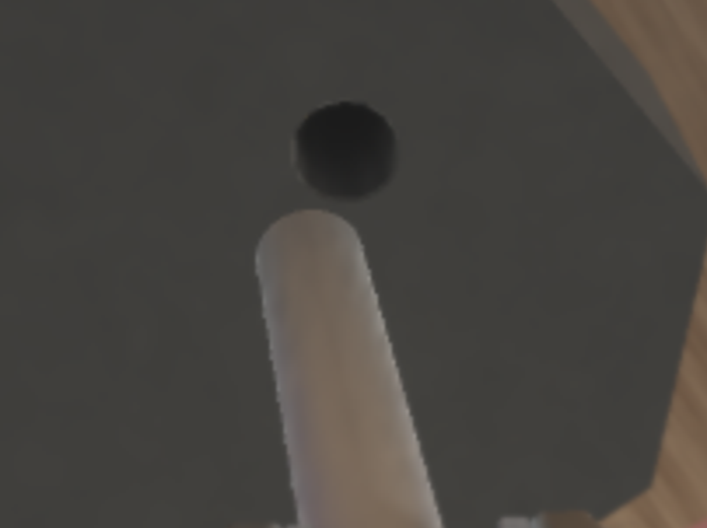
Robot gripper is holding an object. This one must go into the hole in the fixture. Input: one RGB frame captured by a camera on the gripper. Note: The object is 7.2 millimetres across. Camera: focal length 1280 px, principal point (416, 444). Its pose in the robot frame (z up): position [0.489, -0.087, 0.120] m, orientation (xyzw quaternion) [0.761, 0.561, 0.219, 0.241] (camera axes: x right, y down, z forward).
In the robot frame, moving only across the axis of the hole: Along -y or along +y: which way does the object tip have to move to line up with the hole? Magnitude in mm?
+y, 2.9 mm
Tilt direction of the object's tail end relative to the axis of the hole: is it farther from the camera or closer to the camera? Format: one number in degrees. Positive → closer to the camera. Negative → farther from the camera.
-2
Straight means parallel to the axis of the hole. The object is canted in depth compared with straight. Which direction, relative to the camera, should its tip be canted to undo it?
Away from the camera
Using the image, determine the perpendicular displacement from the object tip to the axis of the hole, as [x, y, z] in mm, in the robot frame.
[0.5, 2.9, 0.0]
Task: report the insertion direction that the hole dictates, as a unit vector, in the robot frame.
[0.00, 0.00, -1.00]
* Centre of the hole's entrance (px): (345, 152)
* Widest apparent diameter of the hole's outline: 104 px
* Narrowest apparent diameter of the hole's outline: 96 px
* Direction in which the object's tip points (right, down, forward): [-0.18, -0.64, 0.75]
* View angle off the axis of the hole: 25 deg
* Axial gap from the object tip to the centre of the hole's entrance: 14.7 mm
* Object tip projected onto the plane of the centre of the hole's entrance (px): (308, 157)
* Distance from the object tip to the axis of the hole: 2.9 mm
